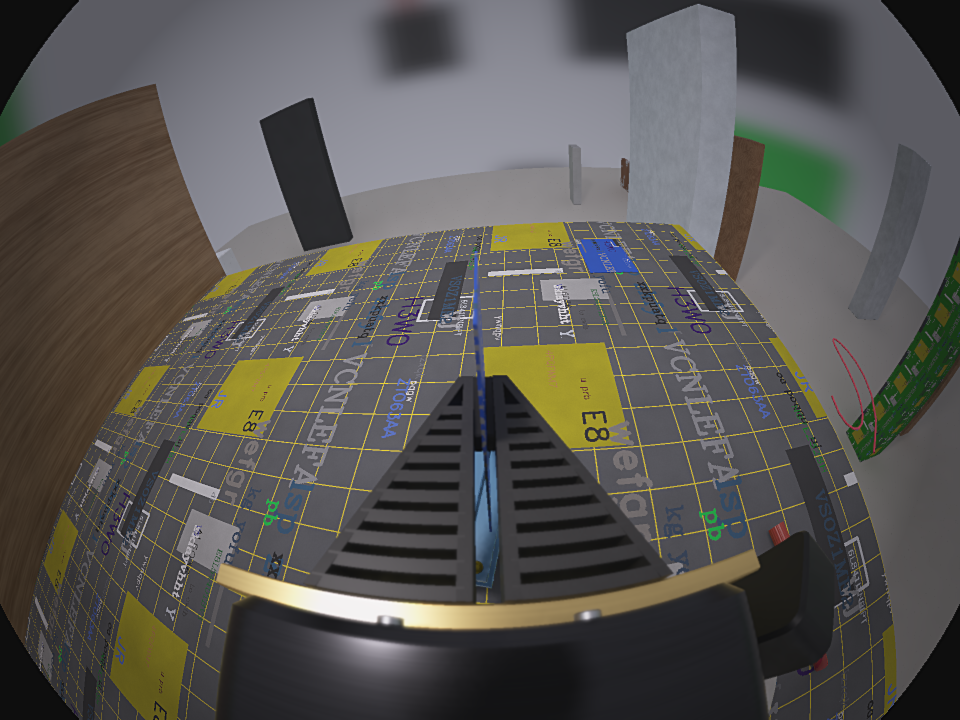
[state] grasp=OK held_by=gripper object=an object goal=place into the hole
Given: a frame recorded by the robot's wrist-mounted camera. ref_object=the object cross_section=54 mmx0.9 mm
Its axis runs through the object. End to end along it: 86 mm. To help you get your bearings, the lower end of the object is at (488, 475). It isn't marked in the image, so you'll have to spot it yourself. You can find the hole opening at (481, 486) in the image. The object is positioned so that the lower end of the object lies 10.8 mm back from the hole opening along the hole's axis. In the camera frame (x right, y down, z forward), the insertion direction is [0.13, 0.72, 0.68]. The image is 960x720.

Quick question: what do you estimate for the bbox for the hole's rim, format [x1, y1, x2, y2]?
[467, 439, 493, 540]

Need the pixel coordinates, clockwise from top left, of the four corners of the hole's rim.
(491, 439), (493, 439), (470, 540), (467, 540)

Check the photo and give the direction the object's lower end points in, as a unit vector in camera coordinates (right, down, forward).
[0.06, 0.83, 0.56]

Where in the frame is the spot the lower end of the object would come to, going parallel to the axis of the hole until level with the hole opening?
(491, 486)

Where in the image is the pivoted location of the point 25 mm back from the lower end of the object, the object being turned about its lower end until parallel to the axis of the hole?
(481, 445)

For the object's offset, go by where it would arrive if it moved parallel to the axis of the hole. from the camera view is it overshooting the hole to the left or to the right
to the right

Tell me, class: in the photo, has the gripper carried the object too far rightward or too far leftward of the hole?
It has carried it too far rightward.

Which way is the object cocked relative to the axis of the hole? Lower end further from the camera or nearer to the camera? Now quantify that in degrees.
8.6° nearer

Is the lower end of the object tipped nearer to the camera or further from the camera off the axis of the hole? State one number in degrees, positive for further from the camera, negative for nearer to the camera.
-8.6

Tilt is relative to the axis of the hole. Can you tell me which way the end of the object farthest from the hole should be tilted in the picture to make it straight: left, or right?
Left

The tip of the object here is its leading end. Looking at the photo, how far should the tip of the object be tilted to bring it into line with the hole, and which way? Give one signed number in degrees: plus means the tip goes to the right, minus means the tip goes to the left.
5.9°

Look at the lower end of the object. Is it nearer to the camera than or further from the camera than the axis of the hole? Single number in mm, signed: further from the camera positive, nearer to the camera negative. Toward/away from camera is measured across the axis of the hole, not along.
-1.1

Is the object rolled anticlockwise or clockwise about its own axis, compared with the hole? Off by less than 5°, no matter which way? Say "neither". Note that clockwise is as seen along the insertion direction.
anticlockwise

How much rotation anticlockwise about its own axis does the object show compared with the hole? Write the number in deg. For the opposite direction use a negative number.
13.0
